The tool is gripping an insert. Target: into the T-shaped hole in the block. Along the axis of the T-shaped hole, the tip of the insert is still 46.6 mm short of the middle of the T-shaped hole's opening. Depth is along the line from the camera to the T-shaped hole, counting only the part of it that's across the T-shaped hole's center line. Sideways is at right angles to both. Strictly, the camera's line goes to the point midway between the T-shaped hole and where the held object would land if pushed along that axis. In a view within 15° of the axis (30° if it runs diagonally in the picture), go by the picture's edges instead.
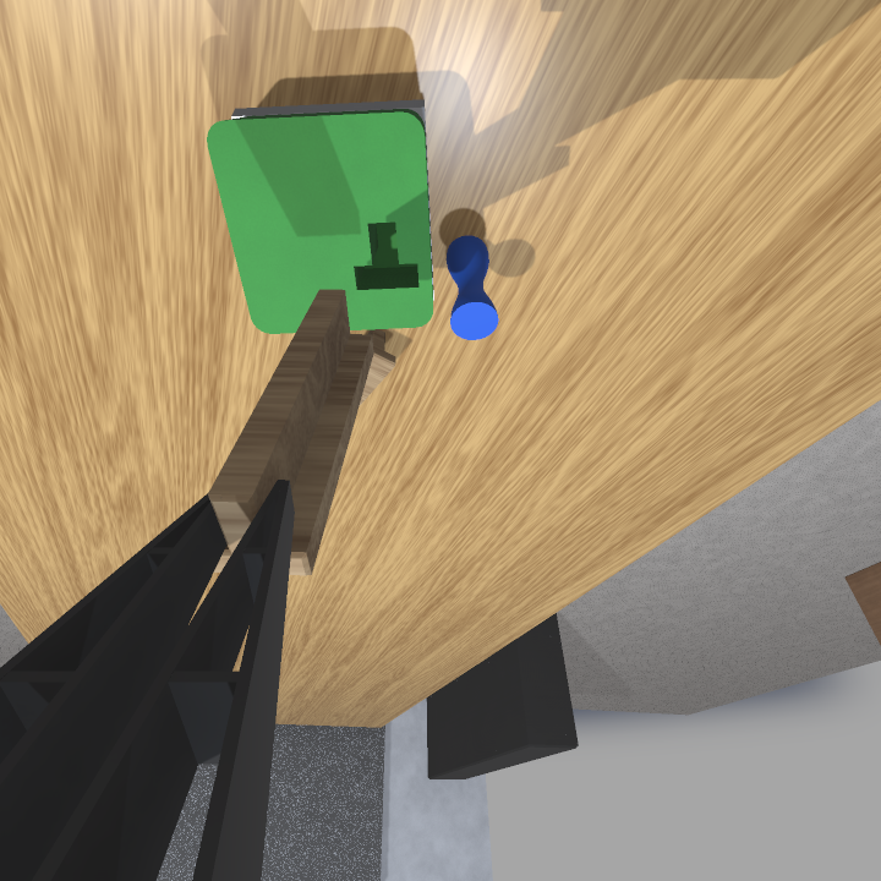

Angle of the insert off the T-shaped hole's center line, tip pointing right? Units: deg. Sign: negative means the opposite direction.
1
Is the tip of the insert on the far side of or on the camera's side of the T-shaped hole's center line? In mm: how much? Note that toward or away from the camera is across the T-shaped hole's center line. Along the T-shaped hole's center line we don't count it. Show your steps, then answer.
Tip at (337, 321), T-shaped hole at (384, 256)
Gap along the axis ≈ 46.6 mm
Pushed straight in, it lands at (352, 282)
Its miss has a component of 35.7 px away from the camera
Scale that way ≈ 2.26 px/mm
Offset = 35.7 / 2.26 = 15.8 mm
Answer: 15.8 mm to the far side
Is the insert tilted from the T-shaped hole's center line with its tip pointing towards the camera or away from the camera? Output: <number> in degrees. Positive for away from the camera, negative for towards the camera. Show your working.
If it were straight, the insert would be seen about 23° from end-on
It's seen about 29° from end-on
Its rear end leans 29 - 23 = 6° away from the camera, so its tip points towards the camera
Answer: -6
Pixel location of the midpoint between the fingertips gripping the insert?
(259, 496)
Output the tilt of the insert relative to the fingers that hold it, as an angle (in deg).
11
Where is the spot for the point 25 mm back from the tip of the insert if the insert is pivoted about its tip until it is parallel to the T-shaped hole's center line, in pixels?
(326, 349)
